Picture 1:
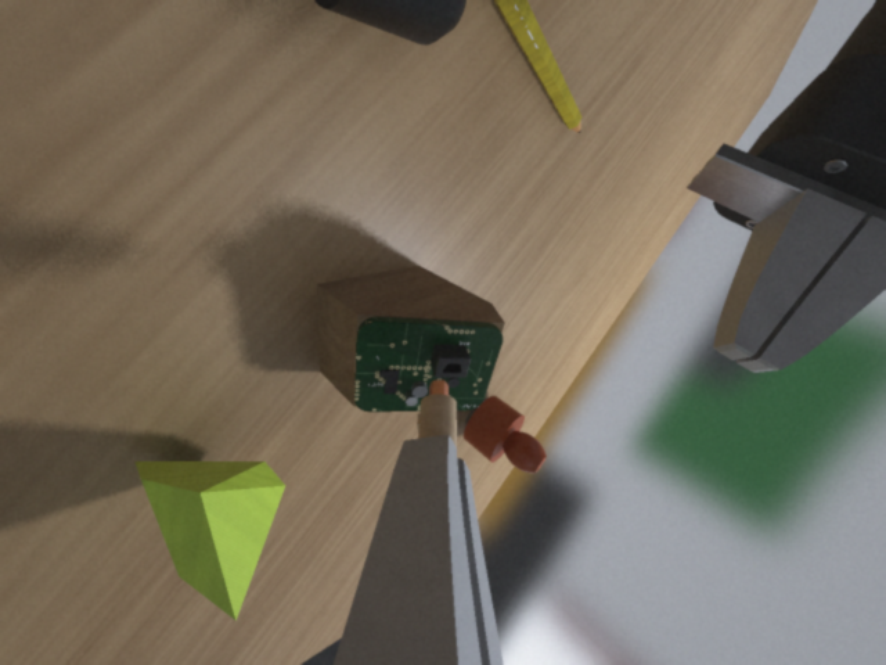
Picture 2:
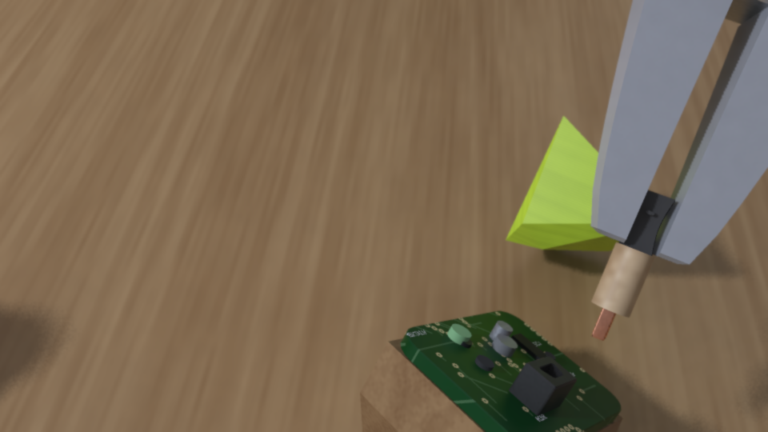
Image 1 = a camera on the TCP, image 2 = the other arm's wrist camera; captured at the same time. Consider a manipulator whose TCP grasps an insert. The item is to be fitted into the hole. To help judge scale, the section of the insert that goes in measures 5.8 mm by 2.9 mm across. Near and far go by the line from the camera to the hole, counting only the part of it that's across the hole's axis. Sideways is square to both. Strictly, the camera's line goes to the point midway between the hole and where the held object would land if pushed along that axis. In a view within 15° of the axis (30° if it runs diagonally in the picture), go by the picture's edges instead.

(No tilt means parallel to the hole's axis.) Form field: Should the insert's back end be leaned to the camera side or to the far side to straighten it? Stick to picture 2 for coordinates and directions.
The back end should be leaned 12° to the camera side.

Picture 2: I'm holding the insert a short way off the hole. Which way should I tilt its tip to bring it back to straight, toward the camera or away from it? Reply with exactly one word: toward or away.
away

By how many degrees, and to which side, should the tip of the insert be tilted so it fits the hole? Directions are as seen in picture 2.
10° to the left

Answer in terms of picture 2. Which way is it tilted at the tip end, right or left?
right

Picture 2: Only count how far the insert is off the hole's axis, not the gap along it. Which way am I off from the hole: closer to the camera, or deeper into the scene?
Deeper into the scene.

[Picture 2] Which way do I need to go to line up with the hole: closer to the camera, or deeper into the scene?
Closer to the camera.

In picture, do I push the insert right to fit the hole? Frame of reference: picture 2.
No
